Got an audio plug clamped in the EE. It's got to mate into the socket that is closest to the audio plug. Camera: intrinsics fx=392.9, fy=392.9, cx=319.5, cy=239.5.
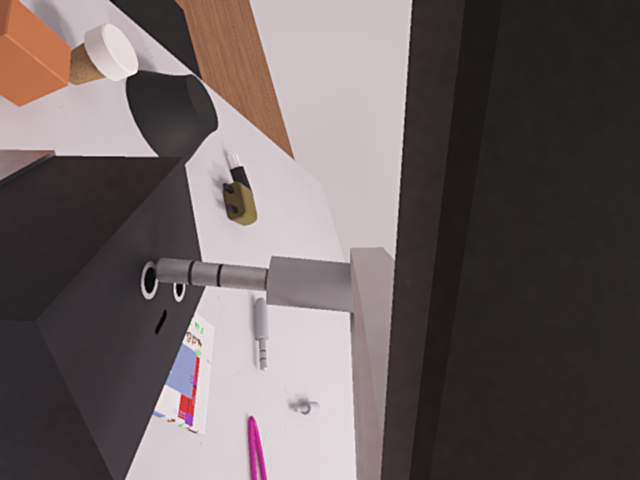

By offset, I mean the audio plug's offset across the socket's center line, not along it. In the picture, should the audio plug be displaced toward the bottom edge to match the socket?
Yes

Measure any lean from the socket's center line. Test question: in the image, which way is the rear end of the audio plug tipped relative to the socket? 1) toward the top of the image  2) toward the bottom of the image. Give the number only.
2

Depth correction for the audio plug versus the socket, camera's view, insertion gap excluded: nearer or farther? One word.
nearer

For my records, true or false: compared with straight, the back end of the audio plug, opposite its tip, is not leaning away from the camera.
False

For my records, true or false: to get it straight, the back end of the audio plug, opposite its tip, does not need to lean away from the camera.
True

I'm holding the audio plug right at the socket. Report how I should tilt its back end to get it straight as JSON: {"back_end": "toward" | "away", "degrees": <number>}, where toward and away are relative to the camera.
{"back_end": "toward", "degrees": 2}
